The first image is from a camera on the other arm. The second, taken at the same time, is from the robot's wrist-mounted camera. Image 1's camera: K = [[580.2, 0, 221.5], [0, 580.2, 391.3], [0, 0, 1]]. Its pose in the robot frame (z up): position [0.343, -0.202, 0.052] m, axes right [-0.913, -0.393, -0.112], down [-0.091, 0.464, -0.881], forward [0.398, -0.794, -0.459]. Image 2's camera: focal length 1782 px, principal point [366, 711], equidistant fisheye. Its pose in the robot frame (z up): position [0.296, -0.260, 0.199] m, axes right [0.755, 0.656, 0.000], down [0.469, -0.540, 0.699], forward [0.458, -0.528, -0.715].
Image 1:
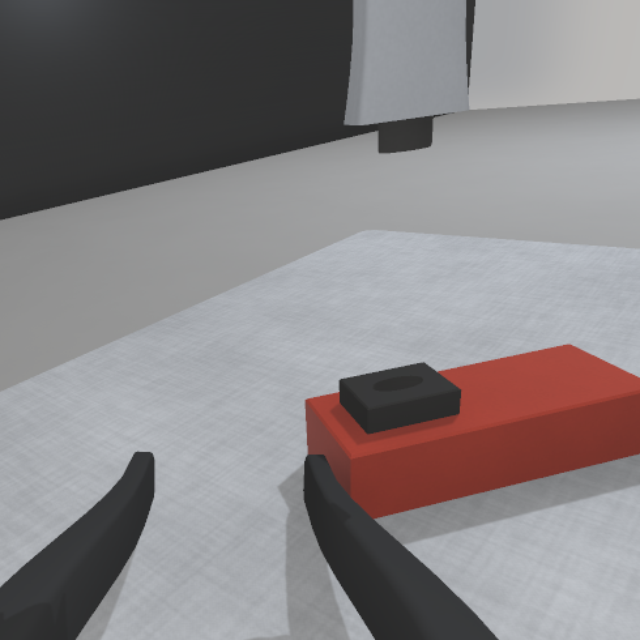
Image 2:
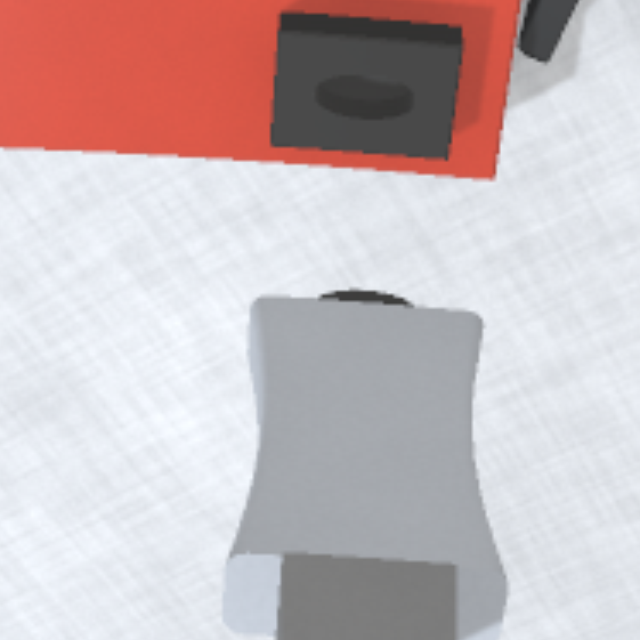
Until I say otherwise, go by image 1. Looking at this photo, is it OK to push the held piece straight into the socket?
Yes. It's lined up and straight, so slide it straight in.
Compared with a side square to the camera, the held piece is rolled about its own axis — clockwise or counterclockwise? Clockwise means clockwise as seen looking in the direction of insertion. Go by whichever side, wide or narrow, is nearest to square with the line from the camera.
Counterclockwise
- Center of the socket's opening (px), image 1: [397, 383]
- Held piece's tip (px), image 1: [404, 149]
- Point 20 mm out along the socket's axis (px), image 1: [400, 306]
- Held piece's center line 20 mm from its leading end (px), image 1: [408, 36]
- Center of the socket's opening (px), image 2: [365, 97]
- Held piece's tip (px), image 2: [364, 308]
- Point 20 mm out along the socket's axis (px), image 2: [365, 164]
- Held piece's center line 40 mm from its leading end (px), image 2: [364, 546]
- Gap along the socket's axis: 54 mm
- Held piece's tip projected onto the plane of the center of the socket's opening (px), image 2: [365, 97]
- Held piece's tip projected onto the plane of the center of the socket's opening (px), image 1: [397, 383]
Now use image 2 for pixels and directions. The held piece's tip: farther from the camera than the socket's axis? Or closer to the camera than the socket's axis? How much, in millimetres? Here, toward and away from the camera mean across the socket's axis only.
0 mm
